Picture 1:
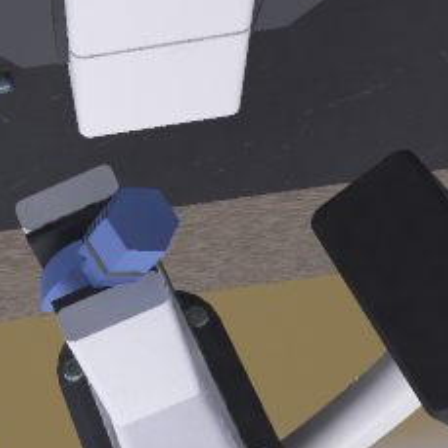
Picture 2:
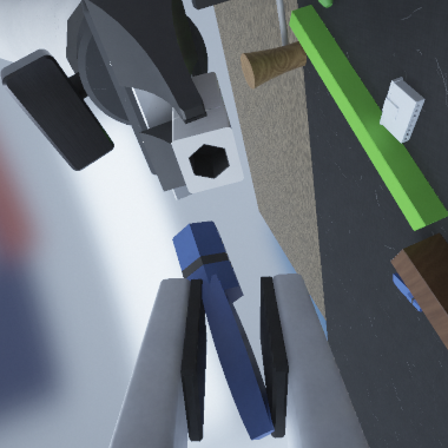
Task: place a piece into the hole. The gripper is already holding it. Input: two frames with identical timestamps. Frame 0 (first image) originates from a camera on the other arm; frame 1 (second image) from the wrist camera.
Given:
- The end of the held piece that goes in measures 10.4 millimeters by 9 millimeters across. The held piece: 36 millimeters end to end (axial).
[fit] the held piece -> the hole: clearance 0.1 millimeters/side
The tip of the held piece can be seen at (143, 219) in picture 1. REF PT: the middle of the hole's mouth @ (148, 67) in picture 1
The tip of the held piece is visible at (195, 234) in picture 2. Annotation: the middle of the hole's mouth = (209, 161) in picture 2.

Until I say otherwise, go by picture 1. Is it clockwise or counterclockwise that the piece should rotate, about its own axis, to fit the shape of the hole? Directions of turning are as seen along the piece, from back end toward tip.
clockwise

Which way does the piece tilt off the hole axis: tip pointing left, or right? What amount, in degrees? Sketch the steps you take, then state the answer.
Tip at (143, 219)
20 mm back along its center line: (98, 269)
If it were straight, that would be at (144, 287)
The difference has a component of 45.7 px left
At about 6.87 px/mm, that's 45.7 / 6.87 = 6.7 mm
Its back end leans asin(6.7 / 20) = 20° that way, so its tip points right
Answer: 20° right

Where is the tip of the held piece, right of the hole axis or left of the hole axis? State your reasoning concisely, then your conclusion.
Tip at (143, 219), hole at (148, 67)
Gap along the axis ≈ 23.8 mm
Pushed straight in, it lands at (142, 108)
Its miss has a component of 6.6 px left
Scale that way ≈ 9.4 px/mm
Offset = 6.6 / 9.4 = 0.7 mm
Answer: left

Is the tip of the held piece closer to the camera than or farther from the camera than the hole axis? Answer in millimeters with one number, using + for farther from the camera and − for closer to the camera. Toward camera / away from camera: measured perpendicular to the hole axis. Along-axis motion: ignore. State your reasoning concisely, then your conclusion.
Picture 1: tip at (143, 219), hole at (148, 67)
Picture 2: tip at (195, 234), hole at (209, 161)
Let g be the gap along the axis, d the offset away from picture 1's camera, and s the offset to the right in picture 1
s ≈ -0.7 mm
In picture 1 it looks 18.9 mm out along the axis: 0.61 g - 0.79 d = 18.9
In picture 2 it looks -5.0 mm across the axis (right is positive): 0.96 d - 0.29 s = -5.0
Solving: g = 24.0 mm, d = -5.4 mm
Answer: -5.4

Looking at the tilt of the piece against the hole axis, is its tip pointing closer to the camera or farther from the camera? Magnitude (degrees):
7° closer
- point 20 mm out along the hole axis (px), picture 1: (148, 167)
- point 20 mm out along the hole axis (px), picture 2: (216, 211)
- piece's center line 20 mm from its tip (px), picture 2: (228, 329)
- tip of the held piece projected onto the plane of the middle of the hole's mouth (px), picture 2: (191, 171)
